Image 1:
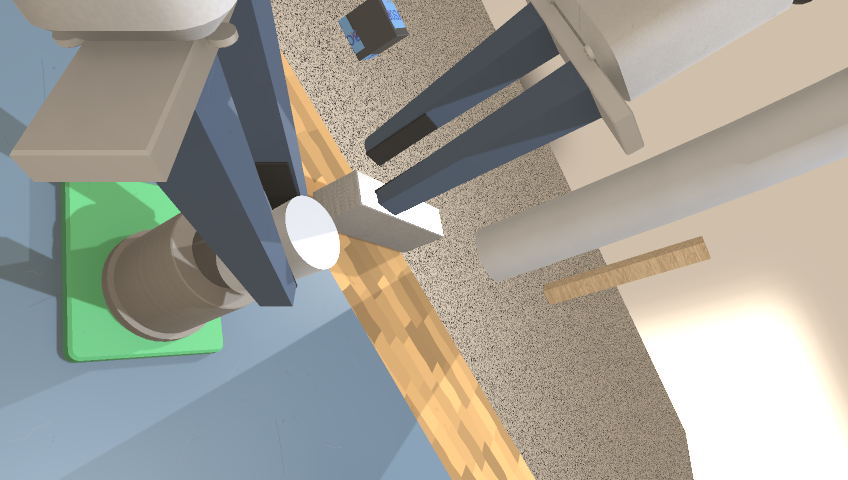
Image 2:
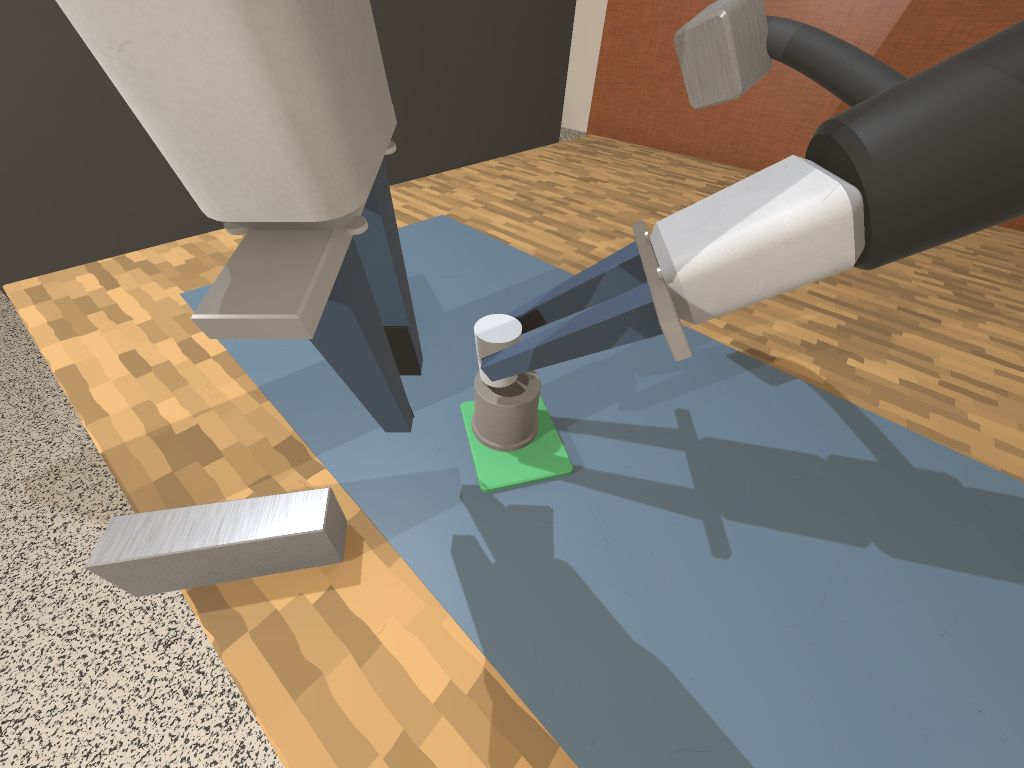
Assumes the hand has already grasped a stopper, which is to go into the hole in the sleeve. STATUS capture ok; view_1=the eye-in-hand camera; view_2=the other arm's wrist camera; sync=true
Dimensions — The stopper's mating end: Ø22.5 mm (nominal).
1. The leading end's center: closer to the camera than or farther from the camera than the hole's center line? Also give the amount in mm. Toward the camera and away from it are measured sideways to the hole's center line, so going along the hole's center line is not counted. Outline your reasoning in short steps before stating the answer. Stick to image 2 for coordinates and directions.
Image 2: leading end at [499, 374], hole at [508, 381]
Image 1: leading end at [242, 264], hole at [225, 254]
Let g be the gap along the axis, d the offset away from image 2's camera, and s the offset to the right in image 2
s ≈ -5.2 mm
In image 2 it looks 3.9 mm out along the axis: 0.73 g + 0.69 d + 0.01 s = 3.9
In image 1 it looks 3.1 mm out along the axis: 0.66 g - 0.53 d - 0.52 s = 3.1
Solving: g = 2.8 mm, d = 2.8 mm
Final answer: Farther, 2.8 mm
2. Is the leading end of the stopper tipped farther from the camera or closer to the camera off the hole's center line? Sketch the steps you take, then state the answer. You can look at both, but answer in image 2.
If it were straight, the stopper would be seen about 48° from end-on
It's seen about 46° from end-on
Its tail end leans 48 - 46 = 2° closer to the camera, so its leading end points farther from the camera
Final answer: Farther
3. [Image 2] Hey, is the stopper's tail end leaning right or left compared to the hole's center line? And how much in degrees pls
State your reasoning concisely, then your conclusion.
Leading end at [499, 374]
30 mm back along its center line: [498, 330]
If it were straight, that would be at [501, 329]
The difference has a component of 2.9 px left
At about 2.01 px/mm, that's 2.9 / 2.01 = 1.4 mm
Its tail end leans asin(1.4 / 30) = 3° that way, so its leading end points right
Final answer: Left, 3°
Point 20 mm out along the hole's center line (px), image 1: [265, 233]
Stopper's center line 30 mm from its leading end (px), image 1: [310, 233]
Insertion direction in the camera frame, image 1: [-0.82, 0.33, 0.47]
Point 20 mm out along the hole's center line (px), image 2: [509, 353]
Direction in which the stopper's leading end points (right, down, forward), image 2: [-0.01, 0.71, 0.71]
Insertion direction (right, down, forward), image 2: [-0.06, 0.72, 0.69]
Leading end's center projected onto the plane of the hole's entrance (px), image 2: [498, 377]
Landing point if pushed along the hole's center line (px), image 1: [237, 267]
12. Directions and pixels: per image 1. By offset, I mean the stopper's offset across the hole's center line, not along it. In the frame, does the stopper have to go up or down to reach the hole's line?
It has to go up in the frame.
